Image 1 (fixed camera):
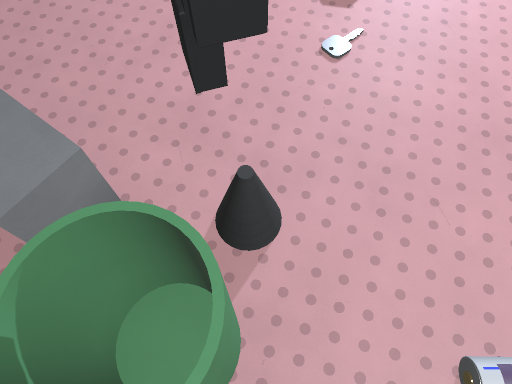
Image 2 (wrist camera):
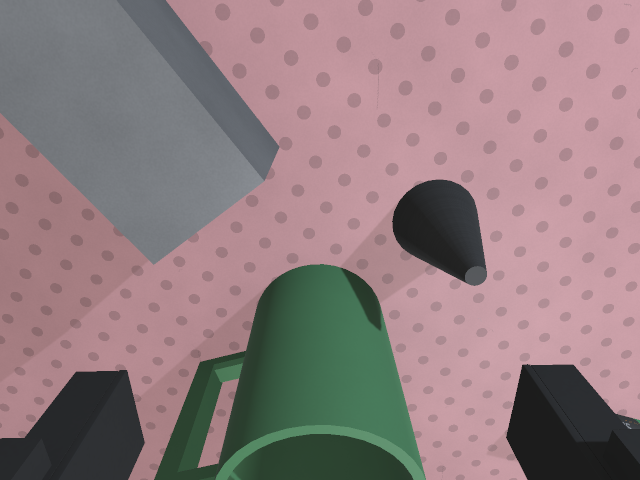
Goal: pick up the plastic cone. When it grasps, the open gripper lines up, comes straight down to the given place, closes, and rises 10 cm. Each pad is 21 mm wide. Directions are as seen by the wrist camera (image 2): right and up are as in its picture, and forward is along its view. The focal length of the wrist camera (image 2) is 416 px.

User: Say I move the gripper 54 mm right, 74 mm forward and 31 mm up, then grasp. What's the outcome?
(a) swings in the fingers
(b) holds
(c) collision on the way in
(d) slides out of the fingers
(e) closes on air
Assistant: b

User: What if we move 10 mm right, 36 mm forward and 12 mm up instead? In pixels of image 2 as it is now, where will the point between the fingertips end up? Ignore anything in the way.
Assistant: (355, 316)

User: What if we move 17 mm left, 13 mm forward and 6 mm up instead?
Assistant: (255, 358)

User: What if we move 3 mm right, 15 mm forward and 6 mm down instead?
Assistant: (336, 405)

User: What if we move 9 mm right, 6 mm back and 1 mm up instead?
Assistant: (369, 408)

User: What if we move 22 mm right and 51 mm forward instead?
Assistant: (386, 344)

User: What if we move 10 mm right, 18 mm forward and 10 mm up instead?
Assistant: (363, 339)

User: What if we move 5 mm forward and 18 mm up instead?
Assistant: (325, 316)
